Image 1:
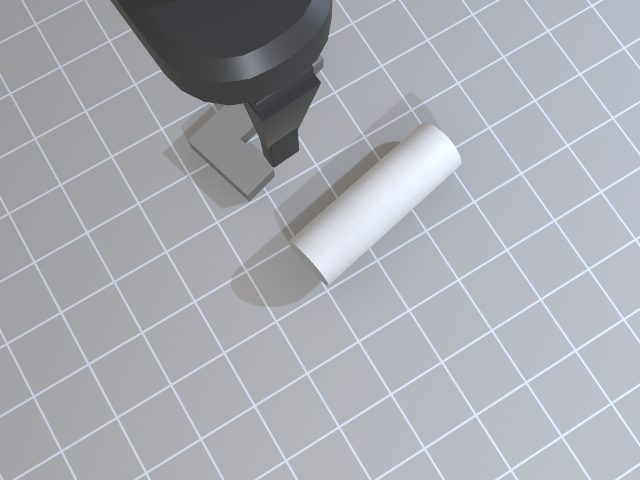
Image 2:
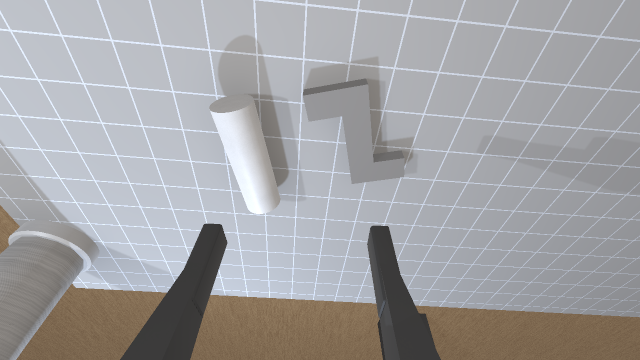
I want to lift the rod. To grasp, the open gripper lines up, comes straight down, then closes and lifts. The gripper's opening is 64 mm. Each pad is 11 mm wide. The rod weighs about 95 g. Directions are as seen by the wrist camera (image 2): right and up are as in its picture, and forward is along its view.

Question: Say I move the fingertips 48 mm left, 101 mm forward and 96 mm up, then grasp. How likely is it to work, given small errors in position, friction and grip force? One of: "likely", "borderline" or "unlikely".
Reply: borderline

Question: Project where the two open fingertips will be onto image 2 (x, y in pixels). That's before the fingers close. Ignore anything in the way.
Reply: [210, 91] and [288, 92]
